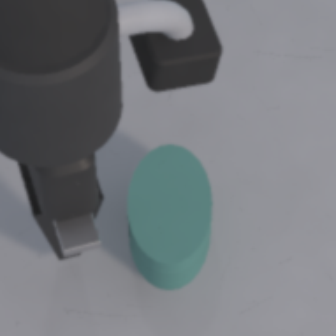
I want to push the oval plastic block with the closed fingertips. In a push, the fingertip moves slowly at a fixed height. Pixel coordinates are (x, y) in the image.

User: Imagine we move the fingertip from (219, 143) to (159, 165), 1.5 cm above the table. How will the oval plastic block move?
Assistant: It slides, and turns counterclockwise by about 25° (seen from above).
